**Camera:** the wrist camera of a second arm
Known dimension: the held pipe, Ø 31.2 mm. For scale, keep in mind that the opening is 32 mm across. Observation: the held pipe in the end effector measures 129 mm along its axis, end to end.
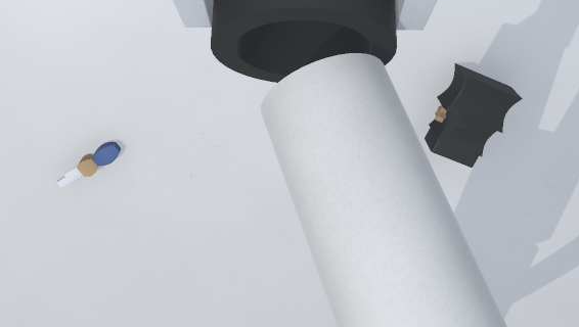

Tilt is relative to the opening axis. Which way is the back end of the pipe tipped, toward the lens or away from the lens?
Toward the lens
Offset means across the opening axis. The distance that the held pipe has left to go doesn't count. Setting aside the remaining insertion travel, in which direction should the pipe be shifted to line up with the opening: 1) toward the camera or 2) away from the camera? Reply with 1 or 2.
1
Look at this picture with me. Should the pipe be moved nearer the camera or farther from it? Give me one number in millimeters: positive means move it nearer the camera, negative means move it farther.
+4.8 mm
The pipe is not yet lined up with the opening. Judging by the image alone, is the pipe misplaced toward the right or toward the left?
Toward the right
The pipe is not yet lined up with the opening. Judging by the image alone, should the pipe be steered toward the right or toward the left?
Toward the left
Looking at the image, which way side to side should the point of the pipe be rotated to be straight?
Right
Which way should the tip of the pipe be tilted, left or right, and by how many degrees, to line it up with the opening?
Right, 20.0 degrees
